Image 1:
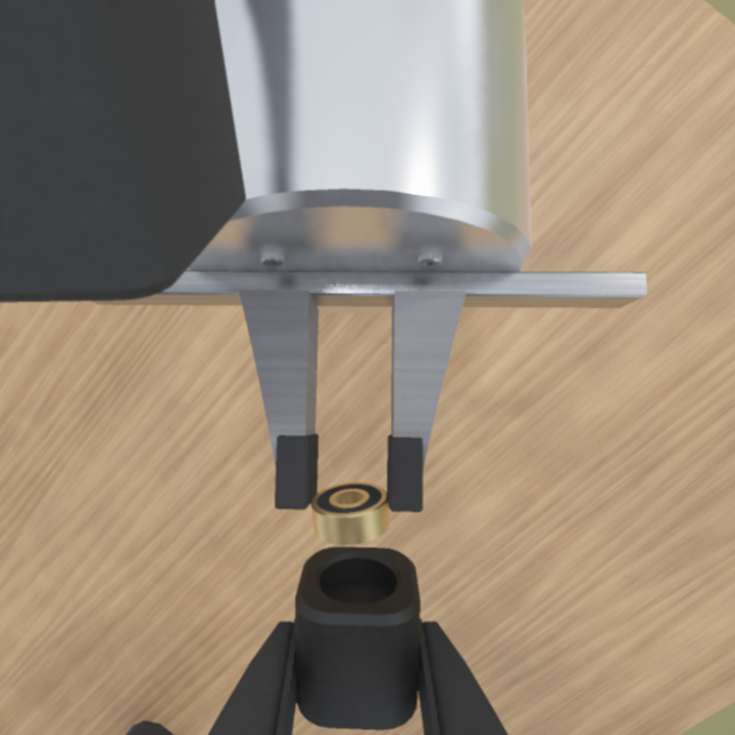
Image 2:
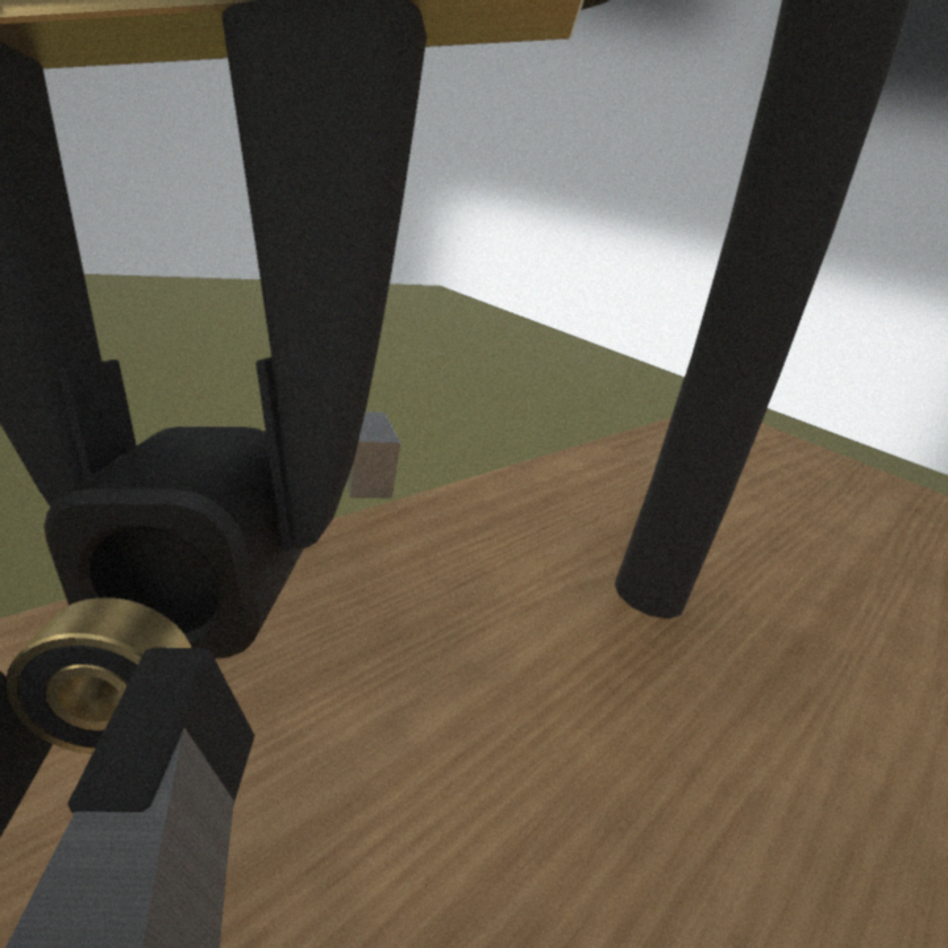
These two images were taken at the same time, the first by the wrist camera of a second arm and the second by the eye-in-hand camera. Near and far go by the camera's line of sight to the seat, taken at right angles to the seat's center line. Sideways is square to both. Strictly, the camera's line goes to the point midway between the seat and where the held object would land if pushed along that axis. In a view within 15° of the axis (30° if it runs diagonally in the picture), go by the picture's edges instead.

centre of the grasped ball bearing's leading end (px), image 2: [118, 658]
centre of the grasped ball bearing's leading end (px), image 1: [352, 524]
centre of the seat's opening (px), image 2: [151, 588]
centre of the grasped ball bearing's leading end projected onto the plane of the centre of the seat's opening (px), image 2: [166, 601]
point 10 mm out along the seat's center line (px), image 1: [358, 535]
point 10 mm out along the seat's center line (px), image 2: [109, 635]
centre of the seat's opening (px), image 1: [358, 575]
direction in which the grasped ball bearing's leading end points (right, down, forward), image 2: [-0.08, -0.40, 0.91]
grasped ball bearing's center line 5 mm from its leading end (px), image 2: [98, 688]
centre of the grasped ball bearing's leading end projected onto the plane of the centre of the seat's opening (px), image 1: [351, 570]
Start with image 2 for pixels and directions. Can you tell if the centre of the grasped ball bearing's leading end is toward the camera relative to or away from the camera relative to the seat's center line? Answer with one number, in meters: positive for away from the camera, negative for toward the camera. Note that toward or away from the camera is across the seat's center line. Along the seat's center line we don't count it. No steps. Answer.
0.000
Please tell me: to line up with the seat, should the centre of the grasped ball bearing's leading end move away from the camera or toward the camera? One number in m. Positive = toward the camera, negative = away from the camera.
0.000
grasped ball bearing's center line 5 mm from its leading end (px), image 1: [349, 504]
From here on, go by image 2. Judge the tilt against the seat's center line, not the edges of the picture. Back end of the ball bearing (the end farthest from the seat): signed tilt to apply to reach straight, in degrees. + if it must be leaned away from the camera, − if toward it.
4.4°
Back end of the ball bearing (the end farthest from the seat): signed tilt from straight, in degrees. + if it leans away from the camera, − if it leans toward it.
-4.4°
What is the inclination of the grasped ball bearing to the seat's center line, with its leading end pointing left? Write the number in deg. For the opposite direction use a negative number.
3.7
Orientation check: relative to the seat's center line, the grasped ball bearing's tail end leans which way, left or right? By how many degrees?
right, 3.7 deg
